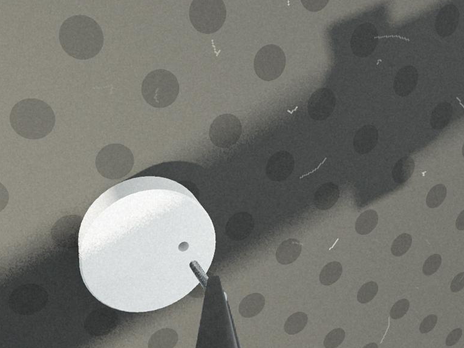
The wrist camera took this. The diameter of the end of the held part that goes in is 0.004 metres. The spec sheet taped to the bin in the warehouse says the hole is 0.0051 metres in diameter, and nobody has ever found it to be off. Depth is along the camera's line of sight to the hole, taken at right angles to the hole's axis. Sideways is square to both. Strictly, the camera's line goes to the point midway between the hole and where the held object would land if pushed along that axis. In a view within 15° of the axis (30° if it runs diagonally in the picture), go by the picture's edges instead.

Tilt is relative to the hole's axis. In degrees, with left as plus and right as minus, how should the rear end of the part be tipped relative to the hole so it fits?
+3°

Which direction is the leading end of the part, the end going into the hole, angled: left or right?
left
